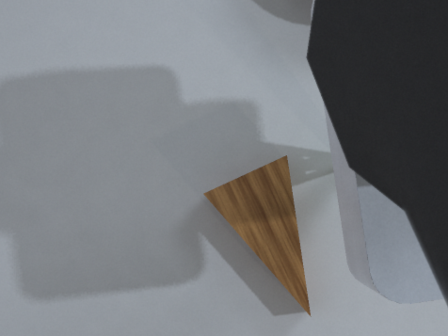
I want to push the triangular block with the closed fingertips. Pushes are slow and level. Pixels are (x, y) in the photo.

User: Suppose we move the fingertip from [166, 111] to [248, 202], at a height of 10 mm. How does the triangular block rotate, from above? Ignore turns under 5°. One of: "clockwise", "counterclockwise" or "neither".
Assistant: neither
